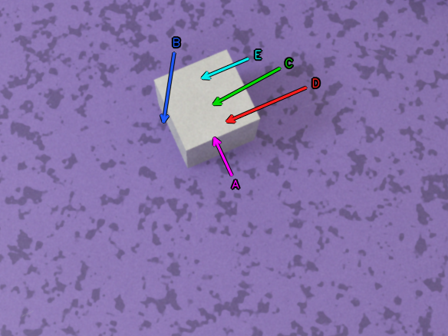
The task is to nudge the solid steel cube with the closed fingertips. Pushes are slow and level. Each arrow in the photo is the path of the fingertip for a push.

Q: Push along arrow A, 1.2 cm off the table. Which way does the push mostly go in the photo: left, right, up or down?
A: up

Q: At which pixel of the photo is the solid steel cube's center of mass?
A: [206, 111]

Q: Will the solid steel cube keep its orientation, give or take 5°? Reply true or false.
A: true
